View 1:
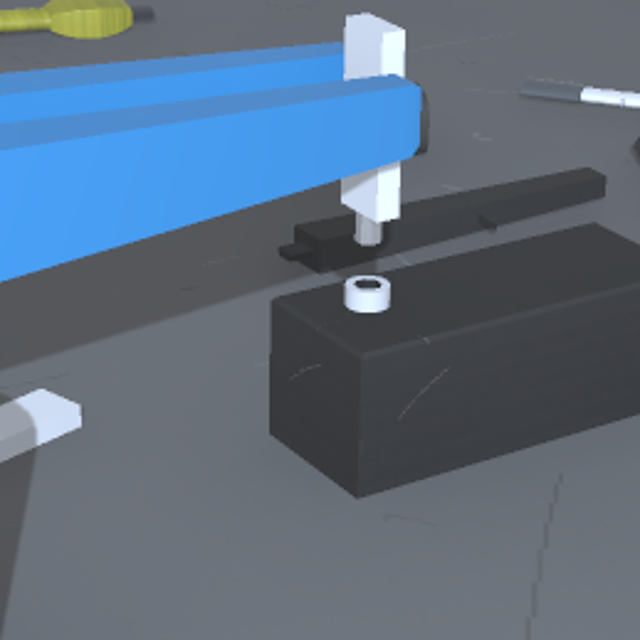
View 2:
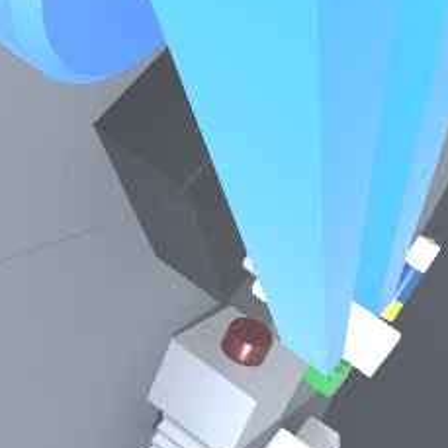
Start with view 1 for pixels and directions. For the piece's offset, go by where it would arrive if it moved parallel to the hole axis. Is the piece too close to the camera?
Yes.
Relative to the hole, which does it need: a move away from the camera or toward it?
away
